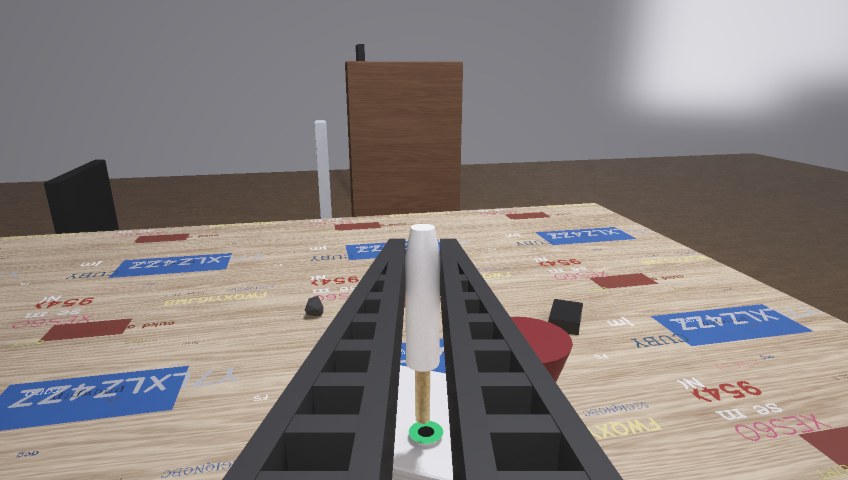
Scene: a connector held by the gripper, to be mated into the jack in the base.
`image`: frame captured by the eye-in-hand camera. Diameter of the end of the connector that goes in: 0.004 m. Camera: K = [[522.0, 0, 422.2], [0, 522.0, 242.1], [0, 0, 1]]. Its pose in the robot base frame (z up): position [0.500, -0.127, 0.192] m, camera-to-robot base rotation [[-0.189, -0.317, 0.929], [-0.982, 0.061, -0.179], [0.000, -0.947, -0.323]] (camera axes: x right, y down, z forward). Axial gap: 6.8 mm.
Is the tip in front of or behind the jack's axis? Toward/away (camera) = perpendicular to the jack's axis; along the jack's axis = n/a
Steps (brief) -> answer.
Tip at (422, 420), jack at (425, 431)
Gap along the axis ≈ 6.8 mm
Pushed straight in, it lands at (422, 441)
Its miss has a component of 9.9 px toward the viewer
Scale that way ≈ 2.43 px/mm
Offset = 9.9 / 2.43 = 4.1 mm
Answer: In front
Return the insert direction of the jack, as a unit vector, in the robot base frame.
[0.00, 0.00, -1.00]
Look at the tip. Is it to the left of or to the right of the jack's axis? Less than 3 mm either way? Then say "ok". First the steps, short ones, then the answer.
Tip at (422, 420), jack at (425, 431)
Gap along the axis ≈ 6.8 mm
Pushed straight in, it lands at (422, 441)
Its miss has a component of 3.3 px to the left
Scale that way ≈ 3.61 px/mm
Offset = 3.3 / 3.61 = 0.9 mm
Answer: ok
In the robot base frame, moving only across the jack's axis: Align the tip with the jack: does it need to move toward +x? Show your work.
Move to the right ≈ 0.9 mm, along [-0.19, -0.98, 0.00]
Move away from the viewer ≈ 4.1 mm, along [0.98, -0.19, 0.00]
x: 0.9 × -0.19 + 4.1 × 0.98 = 3.8 mm
Answer: Yes
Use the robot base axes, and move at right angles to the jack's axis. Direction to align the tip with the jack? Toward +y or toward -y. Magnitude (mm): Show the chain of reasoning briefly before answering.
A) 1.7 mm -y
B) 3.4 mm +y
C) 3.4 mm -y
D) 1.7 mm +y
Move to the right ≈ 0.9 mm, along [-0.19, -0.98, 0.00]
Move away from the viewer ≈ 4.1 mm, along [0.98, -0.19, 0.00]
y: 0.9 × -0.98 + 4.1 × -0.19 = -1.7 mm
Answer: A
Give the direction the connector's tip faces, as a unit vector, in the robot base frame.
[0.00, 0.00, -1.00]
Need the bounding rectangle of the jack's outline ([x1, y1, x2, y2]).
[417, 426, 434, 437]
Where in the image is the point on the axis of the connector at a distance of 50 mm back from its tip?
(422, 245)
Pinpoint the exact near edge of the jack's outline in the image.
(426, 437)
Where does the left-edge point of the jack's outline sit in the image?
(417, 431)
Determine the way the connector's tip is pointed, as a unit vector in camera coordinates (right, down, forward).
[0.00, 0.95, 0.32]
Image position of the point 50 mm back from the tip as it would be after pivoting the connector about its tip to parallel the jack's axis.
(422, 245)
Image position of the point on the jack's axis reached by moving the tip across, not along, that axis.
(426, 411)
